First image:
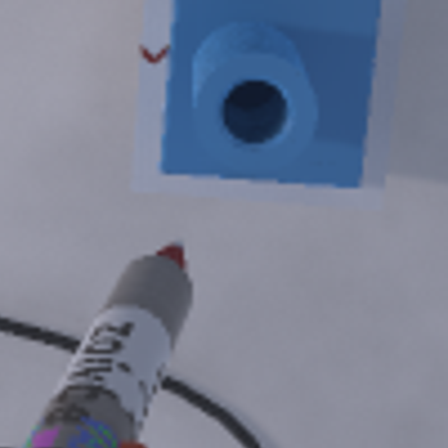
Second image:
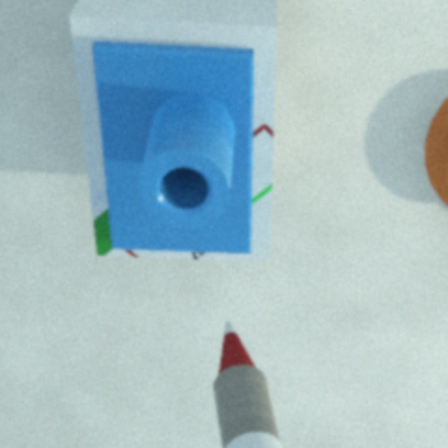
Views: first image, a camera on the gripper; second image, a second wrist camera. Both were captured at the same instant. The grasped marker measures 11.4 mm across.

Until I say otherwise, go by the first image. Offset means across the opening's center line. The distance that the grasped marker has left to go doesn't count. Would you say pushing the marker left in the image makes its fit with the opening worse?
Yes
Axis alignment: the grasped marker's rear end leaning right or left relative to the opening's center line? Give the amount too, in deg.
left, 9°
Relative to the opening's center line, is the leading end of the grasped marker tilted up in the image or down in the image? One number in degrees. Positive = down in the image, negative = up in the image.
0
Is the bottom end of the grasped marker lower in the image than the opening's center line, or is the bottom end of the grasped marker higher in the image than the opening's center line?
lower
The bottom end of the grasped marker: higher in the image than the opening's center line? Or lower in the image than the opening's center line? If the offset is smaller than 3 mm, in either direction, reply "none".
lower
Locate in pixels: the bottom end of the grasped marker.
x=178, y=243
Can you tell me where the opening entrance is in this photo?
x=255, y=113
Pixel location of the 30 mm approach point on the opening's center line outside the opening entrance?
x=264, y=153
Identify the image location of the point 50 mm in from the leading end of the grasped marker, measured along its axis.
x=116, y=372
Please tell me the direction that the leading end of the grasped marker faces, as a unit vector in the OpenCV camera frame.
[0.20, -0.22, 0.95]
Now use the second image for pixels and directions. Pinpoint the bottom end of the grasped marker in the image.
x=228, y=323
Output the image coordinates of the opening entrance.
x=184, y=191
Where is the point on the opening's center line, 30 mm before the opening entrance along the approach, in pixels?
x=174, y=251
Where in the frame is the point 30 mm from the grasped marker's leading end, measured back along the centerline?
x=245, y=413
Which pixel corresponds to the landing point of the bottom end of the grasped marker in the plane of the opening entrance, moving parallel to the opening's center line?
x=239, y=174
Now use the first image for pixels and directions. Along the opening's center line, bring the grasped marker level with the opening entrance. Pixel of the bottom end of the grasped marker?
x=178, y=136
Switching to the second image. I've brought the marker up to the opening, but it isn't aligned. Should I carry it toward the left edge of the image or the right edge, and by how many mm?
The left edge, 14.7 mm
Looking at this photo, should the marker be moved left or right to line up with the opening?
It should be moved left.
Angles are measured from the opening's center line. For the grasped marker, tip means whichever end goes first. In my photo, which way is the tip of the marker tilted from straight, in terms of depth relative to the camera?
Away from the camera
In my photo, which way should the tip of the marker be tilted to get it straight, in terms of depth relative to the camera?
Toward the camera
